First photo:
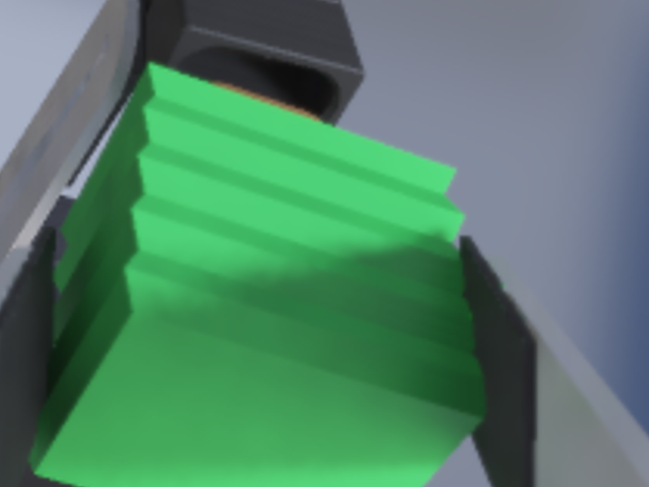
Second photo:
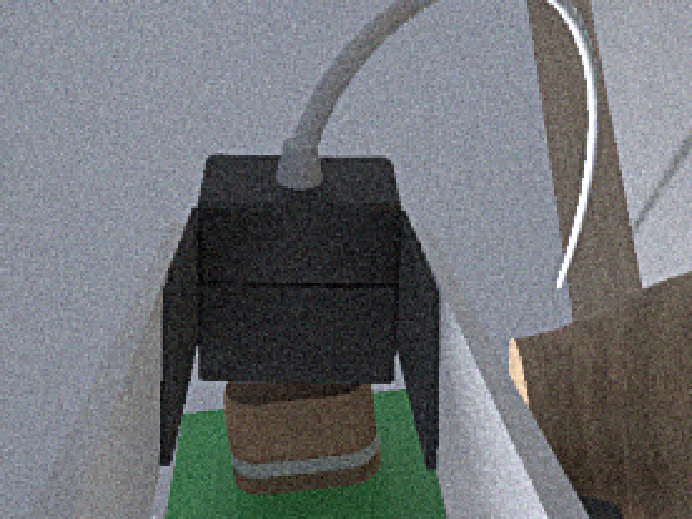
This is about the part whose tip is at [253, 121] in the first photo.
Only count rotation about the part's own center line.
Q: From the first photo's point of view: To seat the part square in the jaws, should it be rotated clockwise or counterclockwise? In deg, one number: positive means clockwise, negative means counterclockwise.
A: -23
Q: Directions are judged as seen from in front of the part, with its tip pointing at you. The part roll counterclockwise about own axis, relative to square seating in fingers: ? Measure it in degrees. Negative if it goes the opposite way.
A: 23
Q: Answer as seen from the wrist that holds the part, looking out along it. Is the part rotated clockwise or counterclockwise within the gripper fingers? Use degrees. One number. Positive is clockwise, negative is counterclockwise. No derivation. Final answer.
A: 23
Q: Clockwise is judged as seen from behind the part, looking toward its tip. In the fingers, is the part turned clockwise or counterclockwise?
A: clockwise
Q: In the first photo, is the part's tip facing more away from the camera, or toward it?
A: away
